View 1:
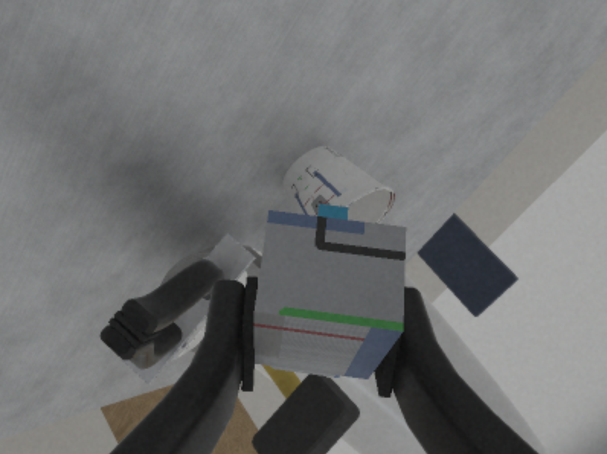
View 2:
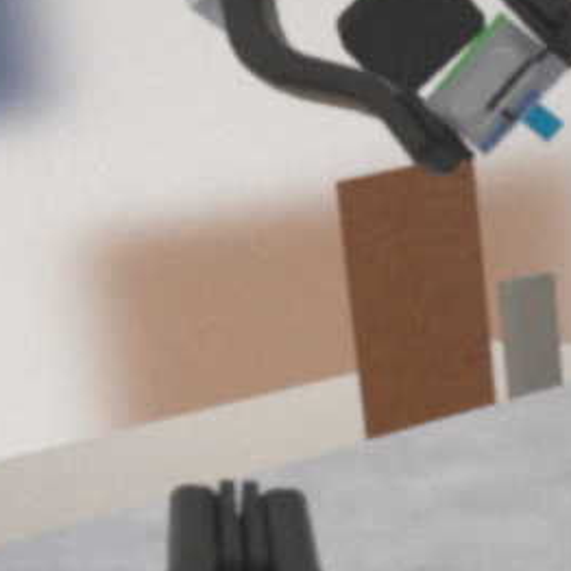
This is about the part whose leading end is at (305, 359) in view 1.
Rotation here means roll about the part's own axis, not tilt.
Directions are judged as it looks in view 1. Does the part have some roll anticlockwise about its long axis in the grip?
No
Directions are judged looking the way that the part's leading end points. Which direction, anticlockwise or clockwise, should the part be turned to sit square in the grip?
Anticlockwise
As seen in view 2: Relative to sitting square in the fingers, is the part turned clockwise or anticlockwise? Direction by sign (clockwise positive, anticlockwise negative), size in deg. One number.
-6
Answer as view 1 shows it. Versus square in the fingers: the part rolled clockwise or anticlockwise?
Clockwise
